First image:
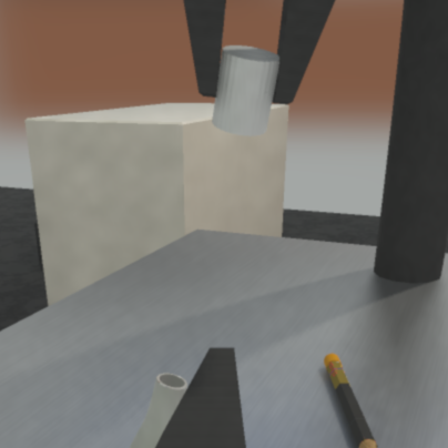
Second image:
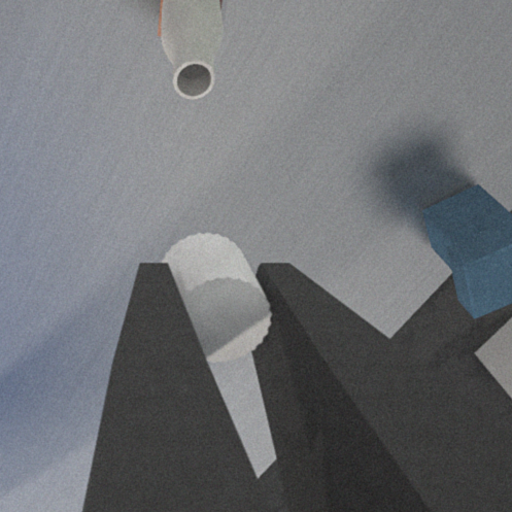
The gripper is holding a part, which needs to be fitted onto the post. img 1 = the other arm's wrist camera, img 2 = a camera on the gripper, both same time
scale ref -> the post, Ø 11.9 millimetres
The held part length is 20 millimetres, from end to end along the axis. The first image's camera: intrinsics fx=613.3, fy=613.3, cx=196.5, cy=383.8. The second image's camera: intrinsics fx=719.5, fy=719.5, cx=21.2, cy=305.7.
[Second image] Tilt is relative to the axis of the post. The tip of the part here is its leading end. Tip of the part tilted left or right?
Left
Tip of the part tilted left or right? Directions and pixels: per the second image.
Left
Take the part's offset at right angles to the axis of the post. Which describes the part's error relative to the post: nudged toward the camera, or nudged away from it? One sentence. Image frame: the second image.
It's nudged away from the camera.
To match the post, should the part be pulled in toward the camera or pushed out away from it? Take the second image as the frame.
Pulled in
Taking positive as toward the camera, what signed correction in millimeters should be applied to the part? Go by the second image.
+1.1 mm
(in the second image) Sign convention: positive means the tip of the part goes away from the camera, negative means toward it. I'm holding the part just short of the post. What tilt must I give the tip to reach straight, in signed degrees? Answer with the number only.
-12.0
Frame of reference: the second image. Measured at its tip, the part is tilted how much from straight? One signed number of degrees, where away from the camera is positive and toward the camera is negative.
+12.0°
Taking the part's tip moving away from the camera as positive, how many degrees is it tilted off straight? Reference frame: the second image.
12.0°
